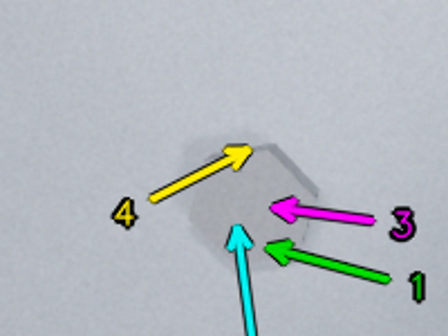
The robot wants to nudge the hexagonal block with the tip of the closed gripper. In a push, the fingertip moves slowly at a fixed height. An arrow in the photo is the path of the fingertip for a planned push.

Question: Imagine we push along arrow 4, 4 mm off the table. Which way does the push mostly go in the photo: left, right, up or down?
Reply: right

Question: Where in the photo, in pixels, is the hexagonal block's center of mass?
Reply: (255, 204)

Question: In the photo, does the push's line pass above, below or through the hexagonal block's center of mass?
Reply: Above it

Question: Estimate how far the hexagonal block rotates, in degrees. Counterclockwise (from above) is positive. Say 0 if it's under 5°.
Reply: -27
